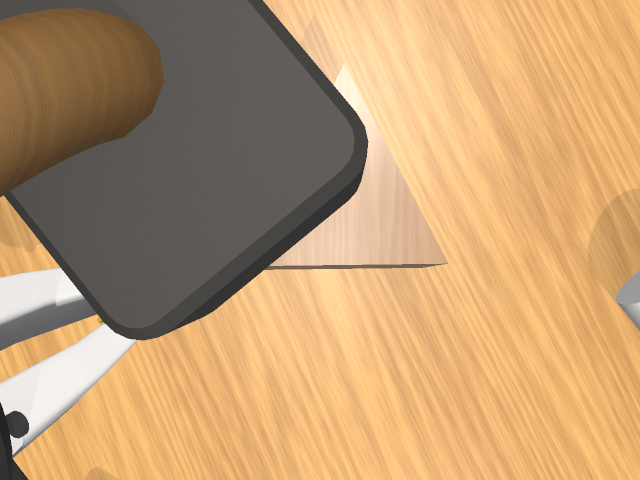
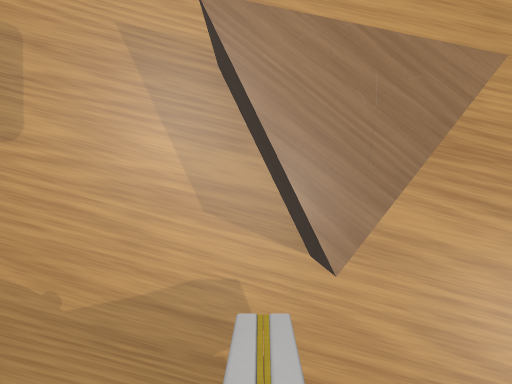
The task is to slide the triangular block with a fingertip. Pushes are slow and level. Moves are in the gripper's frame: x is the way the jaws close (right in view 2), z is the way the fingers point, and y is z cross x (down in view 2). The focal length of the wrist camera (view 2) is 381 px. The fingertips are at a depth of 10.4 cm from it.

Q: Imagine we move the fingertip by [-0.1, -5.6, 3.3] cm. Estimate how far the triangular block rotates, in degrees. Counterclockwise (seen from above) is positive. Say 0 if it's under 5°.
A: -12

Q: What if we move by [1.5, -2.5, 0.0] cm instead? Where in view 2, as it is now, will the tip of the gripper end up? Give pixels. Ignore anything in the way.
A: [324, 263]

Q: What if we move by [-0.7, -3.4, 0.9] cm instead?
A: [234, 211]

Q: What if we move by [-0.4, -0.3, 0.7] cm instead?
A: [248, 311]
